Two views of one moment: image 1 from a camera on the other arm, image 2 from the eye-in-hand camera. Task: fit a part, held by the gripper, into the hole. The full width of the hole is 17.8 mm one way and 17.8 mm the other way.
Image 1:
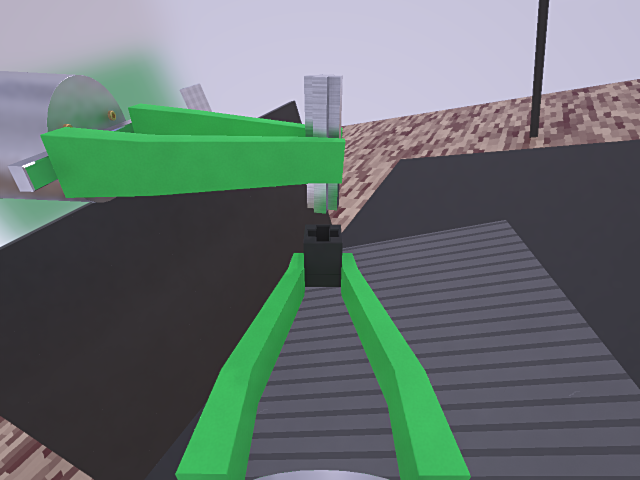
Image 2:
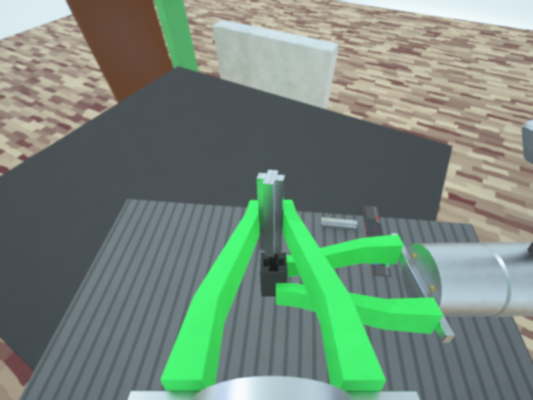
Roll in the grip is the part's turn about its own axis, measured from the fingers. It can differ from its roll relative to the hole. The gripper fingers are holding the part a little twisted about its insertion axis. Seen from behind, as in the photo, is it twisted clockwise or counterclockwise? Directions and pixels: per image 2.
Clockwise
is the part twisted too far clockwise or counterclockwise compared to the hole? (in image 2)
clockwise
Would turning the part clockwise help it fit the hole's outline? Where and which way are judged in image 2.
No.
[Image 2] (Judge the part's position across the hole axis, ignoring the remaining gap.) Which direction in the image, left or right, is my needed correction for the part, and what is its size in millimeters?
Right, 2 mm
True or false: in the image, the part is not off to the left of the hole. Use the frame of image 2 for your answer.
False
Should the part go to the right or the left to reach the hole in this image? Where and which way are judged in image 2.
The right
